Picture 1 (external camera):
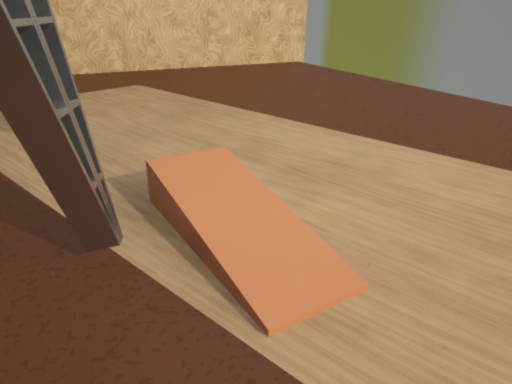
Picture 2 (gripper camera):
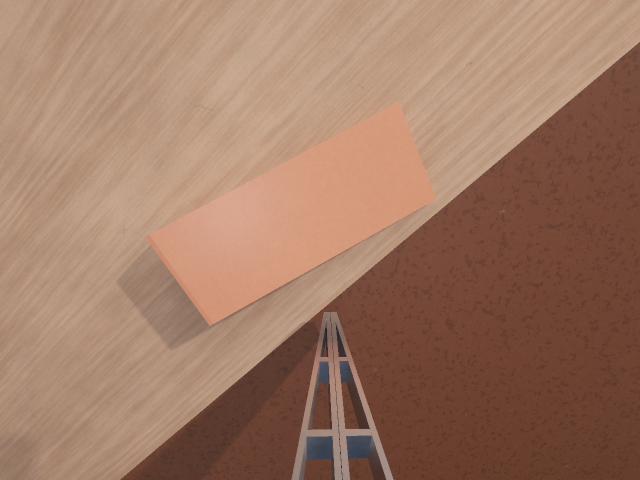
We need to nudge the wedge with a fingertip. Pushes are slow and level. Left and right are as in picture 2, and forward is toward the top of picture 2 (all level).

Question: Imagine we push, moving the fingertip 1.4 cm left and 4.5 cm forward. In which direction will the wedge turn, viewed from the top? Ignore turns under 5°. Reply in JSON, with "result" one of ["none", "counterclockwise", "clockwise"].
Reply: {"result": "counterclockwise"}
